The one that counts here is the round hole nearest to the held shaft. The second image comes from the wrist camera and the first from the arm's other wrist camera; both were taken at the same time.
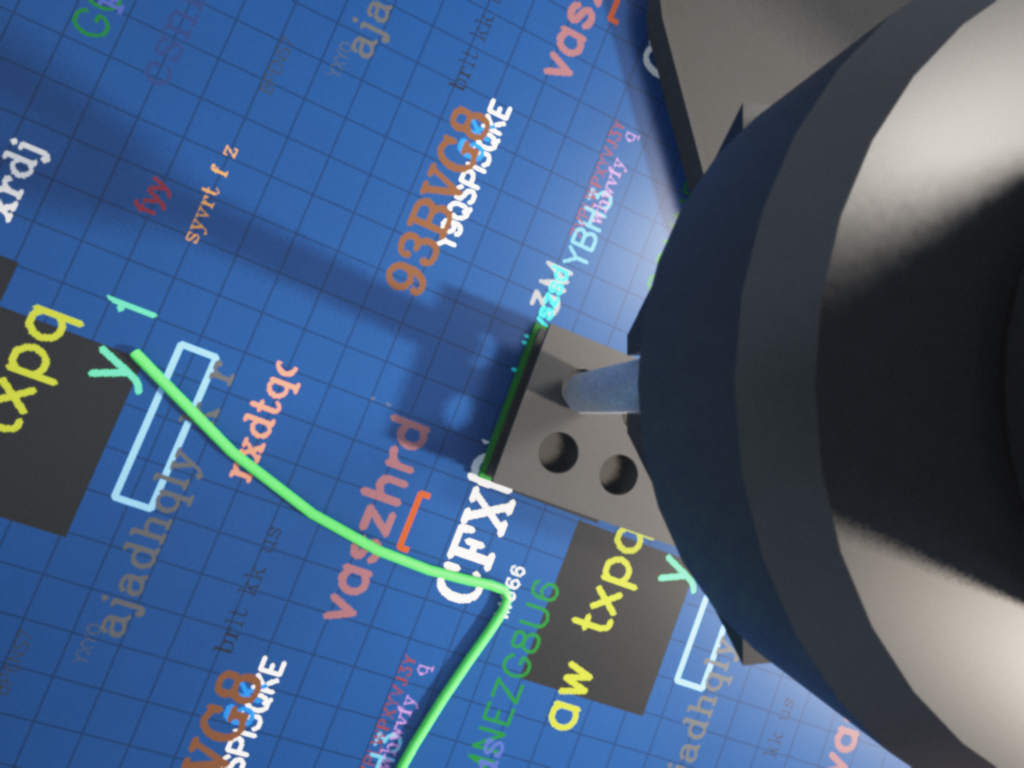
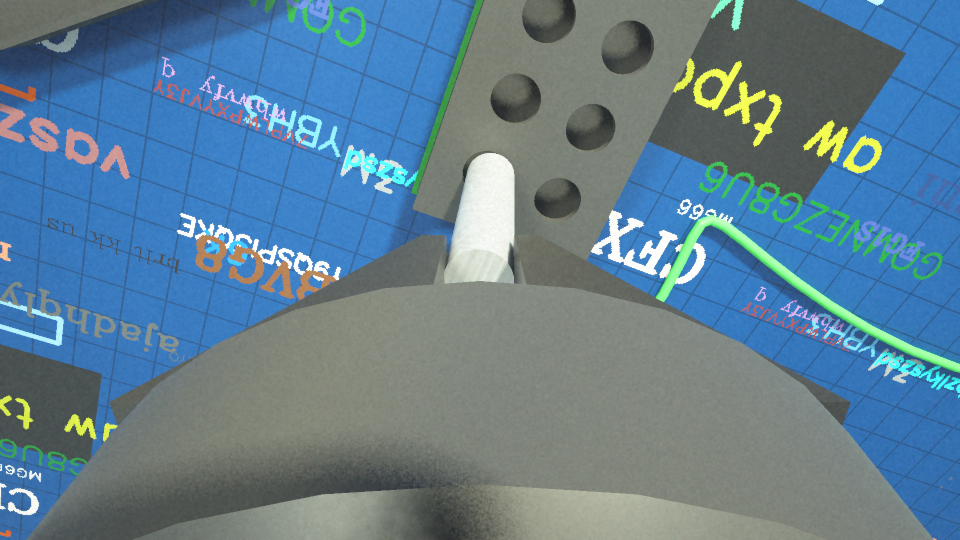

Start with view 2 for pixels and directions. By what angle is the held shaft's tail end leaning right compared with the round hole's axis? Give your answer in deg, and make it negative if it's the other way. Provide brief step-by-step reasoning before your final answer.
Tip at (490, 176)
50 mm back along its center line: (483, 236)
If it were straight, that would be at (493, 235)
The difference has a component of 10.0 px left
At about 3.79 px/mm, that's 10.0 / 3.79 = 2.6 mm
Its tail end leans asin(2.6 / 50) = 3° that way, so its tip points right
Answer: -3
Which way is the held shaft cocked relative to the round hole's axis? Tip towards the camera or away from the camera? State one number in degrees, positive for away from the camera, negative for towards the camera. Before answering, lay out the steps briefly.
Tip at (490, 176)
50 mm back along its center line: (483, 236)
If it were straight, that would be at (493, 235)
The difference has a component of 1.0 px away from the camera
At about 3.48 px/mm, that's 1.0 / 3.48 = 0.3 mm
Its tail end leans asin(0.3 / 50) = 0° that way
Answer: 0
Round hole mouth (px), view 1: (581, 389)
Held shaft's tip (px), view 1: (583, 393)
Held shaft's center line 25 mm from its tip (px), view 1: (605, 390)
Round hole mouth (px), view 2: (486, 174)
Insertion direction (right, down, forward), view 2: [0.00, -0.45, 0.89]
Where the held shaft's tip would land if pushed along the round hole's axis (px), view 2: (490, 174)
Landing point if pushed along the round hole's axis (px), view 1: (582, 393)
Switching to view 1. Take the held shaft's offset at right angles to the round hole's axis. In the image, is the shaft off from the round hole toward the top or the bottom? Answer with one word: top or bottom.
bottom
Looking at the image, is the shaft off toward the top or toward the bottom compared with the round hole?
It's off toward the bottom of the image.
